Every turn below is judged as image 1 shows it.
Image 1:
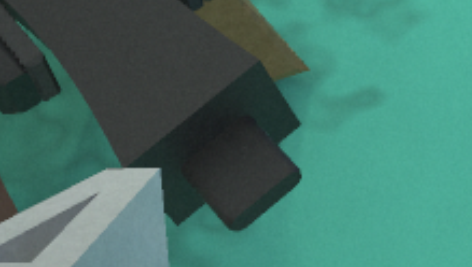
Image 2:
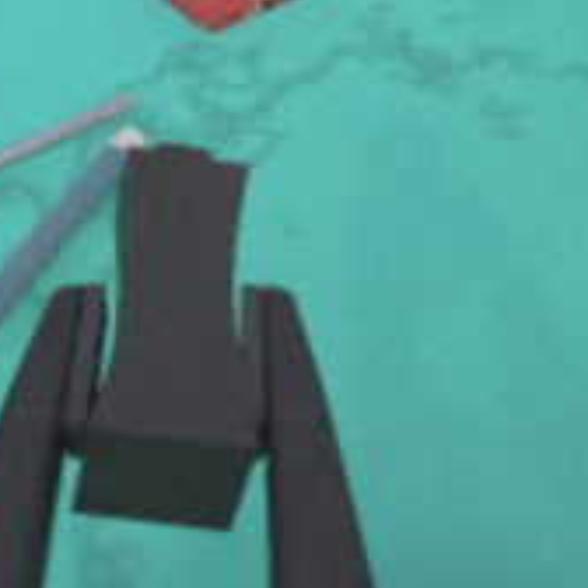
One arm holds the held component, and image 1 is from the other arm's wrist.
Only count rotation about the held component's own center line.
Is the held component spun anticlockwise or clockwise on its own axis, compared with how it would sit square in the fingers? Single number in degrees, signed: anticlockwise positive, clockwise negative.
10.9
